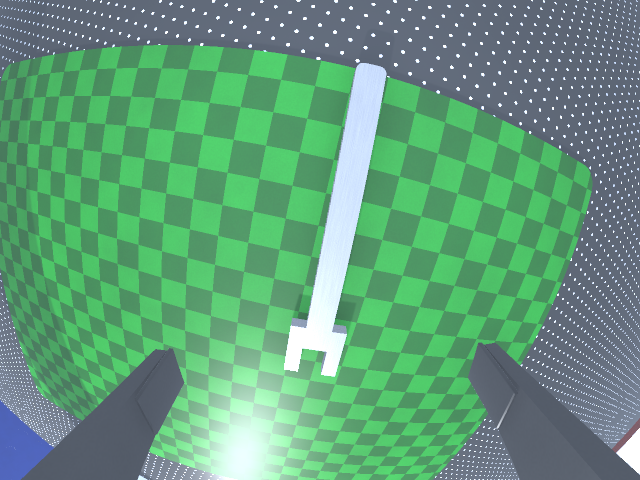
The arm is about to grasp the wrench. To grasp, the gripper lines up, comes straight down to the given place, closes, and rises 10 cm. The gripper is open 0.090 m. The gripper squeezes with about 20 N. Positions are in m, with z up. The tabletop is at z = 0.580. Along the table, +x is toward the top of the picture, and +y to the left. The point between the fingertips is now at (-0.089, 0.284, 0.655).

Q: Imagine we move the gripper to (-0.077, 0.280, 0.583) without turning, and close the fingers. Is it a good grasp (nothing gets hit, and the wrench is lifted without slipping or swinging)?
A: Yes.

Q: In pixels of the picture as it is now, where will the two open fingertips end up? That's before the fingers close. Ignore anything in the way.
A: (241, 254) and (421, 250)

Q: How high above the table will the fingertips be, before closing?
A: 0.003 m
